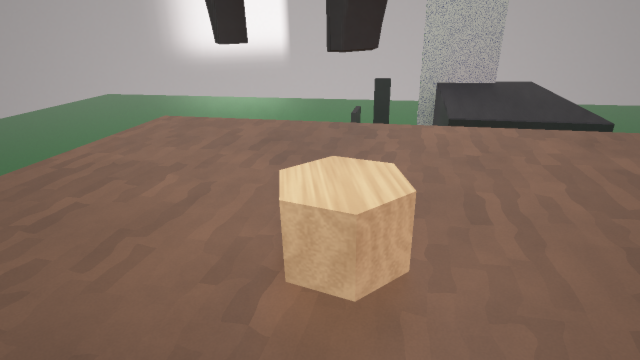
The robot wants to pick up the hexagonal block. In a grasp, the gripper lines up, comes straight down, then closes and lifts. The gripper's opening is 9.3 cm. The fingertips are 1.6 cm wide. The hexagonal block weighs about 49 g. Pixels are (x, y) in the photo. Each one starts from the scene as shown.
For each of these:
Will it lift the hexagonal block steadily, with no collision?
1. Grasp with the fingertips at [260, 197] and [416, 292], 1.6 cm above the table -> Yes.
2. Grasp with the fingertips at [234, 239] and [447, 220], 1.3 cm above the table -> Yes.
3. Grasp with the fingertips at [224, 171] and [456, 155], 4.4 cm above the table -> No.
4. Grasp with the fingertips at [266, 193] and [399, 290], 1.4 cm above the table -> Yes.
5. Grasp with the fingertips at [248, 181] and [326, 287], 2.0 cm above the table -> No.
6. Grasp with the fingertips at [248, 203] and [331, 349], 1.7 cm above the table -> No.
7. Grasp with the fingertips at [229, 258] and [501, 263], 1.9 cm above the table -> No.
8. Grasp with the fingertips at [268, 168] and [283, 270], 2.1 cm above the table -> No.
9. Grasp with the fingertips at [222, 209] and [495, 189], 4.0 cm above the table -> No.
